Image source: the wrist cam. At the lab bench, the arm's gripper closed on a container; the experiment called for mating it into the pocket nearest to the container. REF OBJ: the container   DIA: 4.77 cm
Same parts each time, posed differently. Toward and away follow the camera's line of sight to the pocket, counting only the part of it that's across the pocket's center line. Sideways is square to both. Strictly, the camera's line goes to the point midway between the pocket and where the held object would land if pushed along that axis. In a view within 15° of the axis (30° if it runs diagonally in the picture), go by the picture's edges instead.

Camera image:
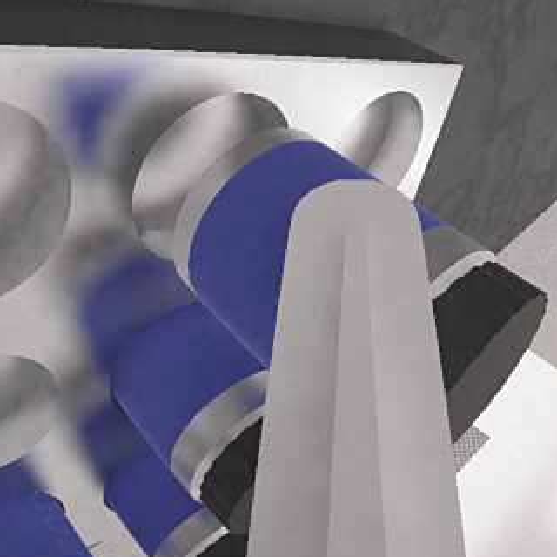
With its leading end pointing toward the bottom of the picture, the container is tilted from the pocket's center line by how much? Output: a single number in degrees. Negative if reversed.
0.0
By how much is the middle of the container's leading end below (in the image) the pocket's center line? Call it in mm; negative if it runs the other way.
0
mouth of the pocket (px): (217, 182)

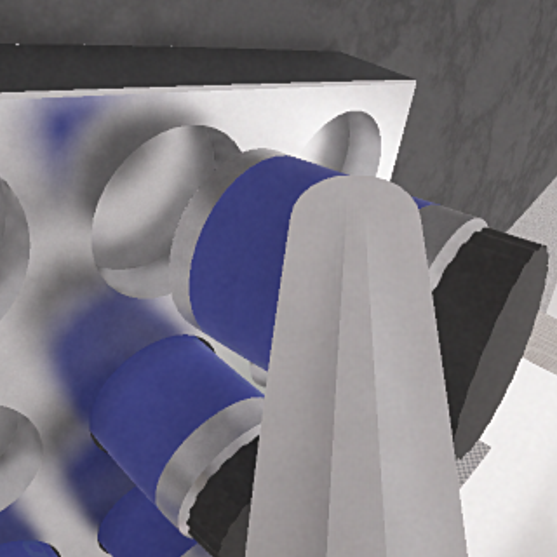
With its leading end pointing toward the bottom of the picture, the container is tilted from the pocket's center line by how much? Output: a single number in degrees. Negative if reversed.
7.5
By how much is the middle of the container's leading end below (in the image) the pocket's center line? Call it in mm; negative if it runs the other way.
-5
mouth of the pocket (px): (176, 216)

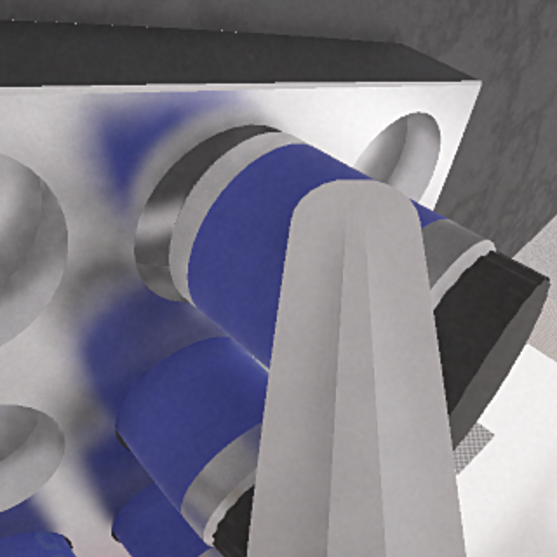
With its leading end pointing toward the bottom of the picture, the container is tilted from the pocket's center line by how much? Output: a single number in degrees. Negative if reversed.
5.1
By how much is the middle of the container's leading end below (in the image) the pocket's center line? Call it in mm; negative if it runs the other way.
-3
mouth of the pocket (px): (226, 219)
